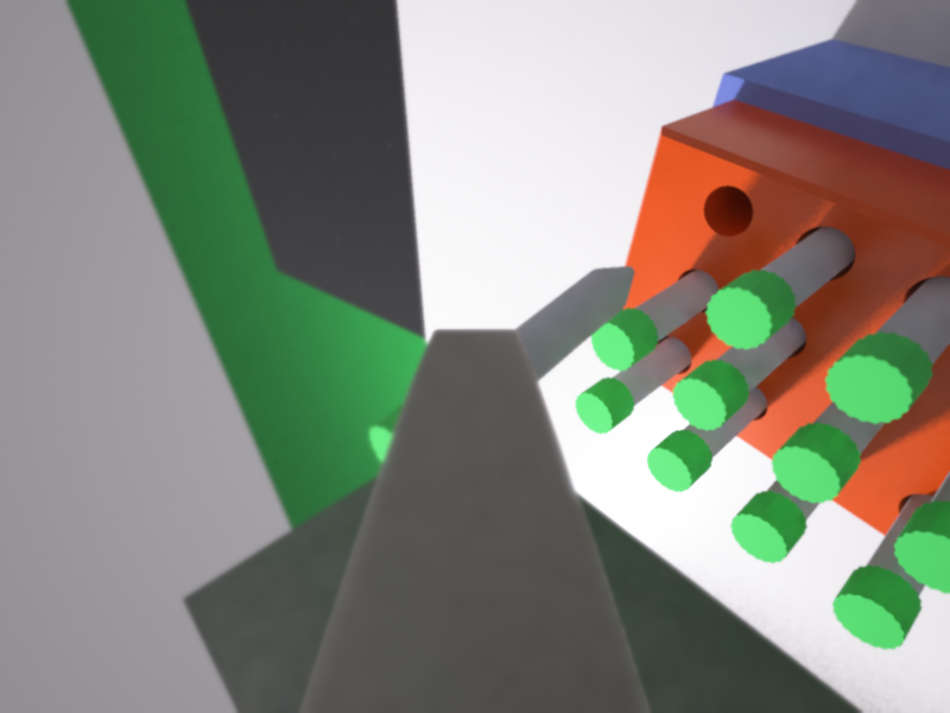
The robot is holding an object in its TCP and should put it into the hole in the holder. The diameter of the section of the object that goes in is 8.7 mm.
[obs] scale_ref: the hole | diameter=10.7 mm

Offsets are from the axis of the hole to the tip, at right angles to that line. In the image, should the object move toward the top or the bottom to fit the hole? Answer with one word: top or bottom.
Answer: top
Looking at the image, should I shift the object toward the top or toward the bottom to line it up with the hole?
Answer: Shift it toward the top of the image.
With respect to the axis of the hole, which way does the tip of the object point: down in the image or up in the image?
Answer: up
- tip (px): [629, 271]
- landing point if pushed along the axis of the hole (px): [722, 218]
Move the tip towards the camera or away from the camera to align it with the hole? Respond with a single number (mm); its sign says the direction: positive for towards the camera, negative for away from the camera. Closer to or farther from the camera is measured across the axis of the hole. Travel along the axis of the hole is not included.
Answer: +2
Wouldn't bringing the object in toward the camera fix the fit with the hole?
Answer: Yes
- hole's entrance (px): [727, 211]
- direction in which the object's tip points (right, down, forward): [0.67, -0.51, 0.53]
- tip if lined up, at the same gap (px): [634, 263]
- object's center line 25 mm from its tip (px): [545, 339]
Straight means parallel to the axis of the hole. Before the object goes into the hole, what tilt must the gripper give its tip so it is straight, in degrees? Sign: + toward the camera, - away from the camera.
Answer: +2°
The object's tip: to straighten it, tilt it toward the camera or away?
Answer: Toward, by 2°.
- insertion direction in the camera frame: [0.75, -0.42, 0.51]
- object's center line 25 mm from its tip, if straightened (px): [533, 325]
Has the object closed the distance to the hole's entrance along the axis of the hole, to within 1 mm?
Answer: no
